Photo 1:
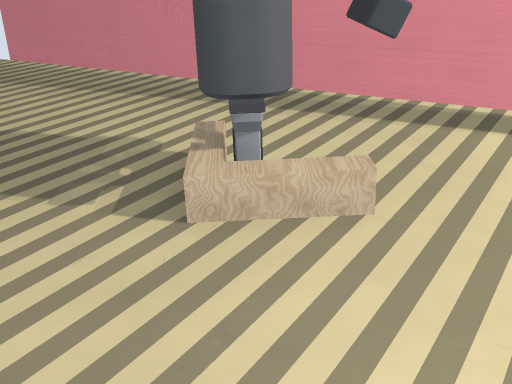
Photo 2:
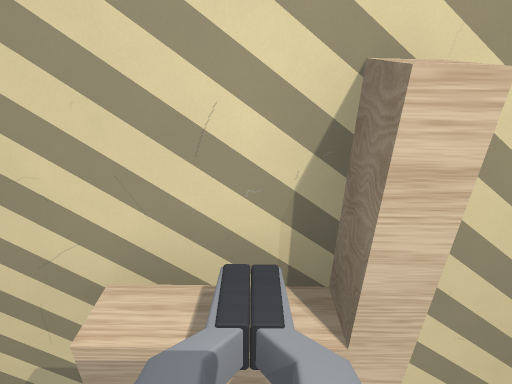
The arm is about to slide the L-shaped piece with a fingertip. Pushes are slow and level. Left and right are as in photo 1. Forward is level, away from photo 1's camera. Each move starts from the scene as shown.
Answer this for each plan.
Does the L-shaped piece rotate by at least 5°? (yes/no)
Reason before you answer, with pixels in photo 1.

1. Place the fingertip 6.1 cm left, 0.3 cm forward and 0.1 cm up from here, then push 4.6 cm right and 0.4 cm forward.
Center of mass: [244, 174]
Path: [164, 162] to [228, 158]
Looking along the push, its line passes 2.7 cm left of the center of mass.
Pushing on the left turns it clockwise.
Answer: yes

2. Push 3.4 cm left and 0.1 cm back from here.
Center of mass: [244, 174]
Path: [248, 162] to [201, 164]
Looking along the push, its line passes 1.9 cm right of the center of mass.
Pushing on the right turns it counterclockwise.
Answer: yes

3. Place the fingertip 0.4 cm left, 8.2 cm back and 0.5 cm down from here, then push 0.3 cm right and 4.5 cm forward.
Center of mass: [244, 174]
Path: [241, 217] to [247, 188]
Looking along the push, its line passes 0.3 cm right of the center of mass.
That leaves almost no lever to turn it.
Answer: no

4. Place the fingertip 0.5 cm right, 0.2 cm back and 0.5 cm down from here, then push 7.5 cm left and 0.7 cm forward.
Center of mass: [244, 174]
Path: [256, 168] to [153, 168]
Looking along the push, its line passes 1.8 cm right of the center of mass.
Pushing on the right turns it counterclockwise.
Answer: yes

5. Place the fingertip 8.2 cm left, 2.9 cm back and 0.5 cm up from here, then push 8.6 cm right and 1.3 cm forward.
Center of mass: [244, 174]
Path: [125, 173] to [254, 162]
Looking along the push, its line passes 0.2 cm left of the center of mass.
That leaves almost no lever to turn it.
Answer: no
